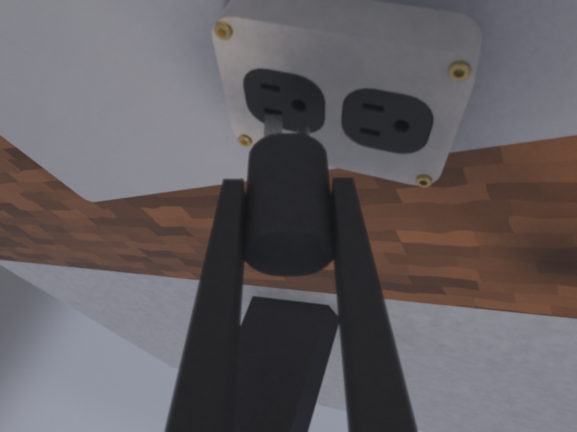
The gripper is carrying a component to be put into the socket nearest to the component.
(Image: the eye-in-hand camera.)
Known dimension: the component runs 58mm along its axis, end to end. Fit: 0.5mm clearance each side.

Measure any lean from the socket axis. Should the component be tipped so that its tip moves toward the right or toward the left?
Its tip should move toward the right.

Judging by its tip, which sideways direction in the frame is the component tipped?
Left

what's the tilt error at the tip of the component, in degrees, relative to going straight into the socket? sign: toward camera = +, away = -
-15°

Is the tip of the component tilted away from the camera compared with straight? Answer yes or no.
yes

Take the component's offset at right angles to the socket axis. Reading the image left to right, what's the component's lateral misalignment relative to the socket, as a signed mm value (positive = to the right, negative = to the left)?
+5 mm

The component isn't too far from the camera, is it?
Yes, it is.

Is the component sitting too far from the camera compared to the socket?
Yes
